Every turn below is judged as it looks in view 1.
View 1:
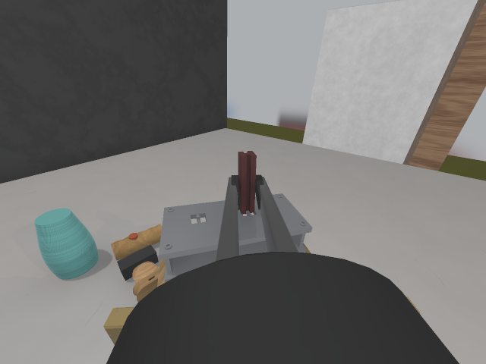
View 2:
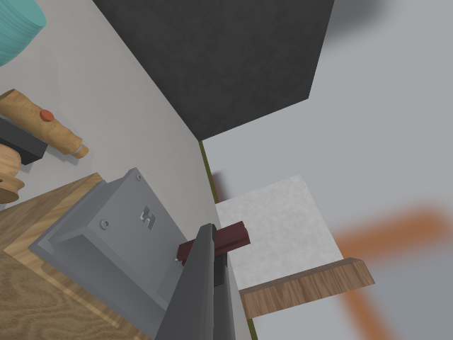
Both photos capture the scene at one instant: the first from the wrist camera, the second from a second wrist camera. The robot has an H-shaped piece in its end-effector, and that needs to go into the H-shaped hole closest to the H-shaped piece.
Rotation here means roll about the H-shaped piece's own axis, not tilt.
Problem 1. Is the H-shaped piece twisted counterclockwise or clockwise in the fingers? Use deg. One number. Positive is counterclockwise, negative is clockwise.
11
